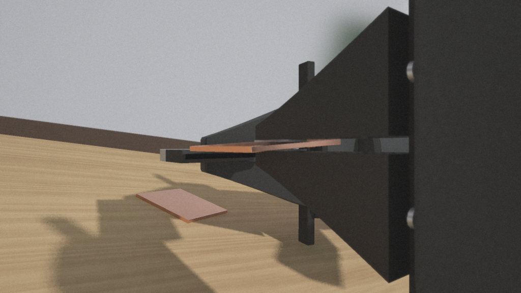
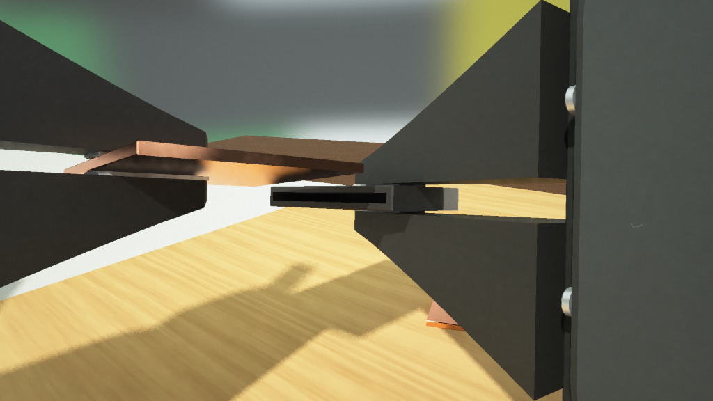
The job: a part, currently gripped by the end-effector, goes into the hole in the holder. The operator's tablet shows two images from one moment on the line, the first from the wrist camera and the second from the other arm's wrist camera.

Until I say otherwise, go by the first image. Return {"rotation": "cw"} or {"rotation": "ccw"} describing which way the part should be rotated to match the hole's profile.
{"rotation": "cw"}
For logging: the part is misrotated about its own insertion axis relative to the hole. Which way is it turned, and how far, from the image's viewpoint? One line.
counterclockwise 4 degrees
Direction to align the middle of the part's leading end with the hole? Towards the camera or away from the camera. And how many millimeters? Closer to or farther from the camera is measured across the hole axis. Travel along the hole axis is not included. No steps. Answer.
away, 1.1 mm
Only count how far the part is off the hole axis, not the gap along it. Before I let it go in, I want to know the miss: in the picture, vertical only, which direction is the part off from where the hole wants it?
Up
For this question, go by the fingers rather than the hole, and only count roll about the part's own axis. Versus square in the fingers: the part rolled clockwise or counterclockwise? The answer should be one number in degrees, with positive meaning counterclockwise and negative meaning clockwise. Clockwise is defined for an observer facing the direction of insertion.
+4
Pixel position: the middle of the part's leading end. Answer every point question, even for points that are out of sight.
[232, 145]
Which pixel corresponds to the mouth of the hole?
[227, 155]
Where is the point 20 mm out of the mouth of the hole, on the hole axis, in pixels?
[249, 156]
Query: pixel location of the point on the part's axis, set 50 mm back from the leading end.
[300, 145]
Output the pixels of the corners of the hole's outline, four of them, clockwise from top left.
[185, 154], [262, 152], [262, 157], [185, 159]
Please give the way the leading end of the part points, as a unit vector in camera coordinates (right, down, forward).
[-0.59, 0.00, 0.81]
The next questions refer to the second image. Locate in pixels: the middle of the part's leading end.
[302, 176]
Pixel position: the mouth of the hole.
[322, 197]
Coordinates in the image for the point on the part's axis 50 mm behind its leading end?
[94, 163]
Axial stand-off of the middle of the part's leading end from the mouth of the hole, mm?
6.5 mm
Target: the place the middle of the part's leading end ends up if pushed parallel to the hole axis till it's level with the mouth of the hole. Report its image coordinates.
[320, 177]
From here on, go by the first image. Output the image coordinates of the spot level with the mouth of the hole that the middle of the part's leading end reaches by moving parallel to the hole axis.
[225, 145]
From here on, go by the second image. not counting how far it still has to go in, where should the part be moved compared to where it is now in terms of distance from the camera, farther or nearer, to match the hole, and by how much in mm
nearer, 1.1 mm
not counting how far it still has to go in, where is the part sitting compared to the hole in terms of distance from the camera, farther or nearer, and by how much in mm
farther, 1.1 mm
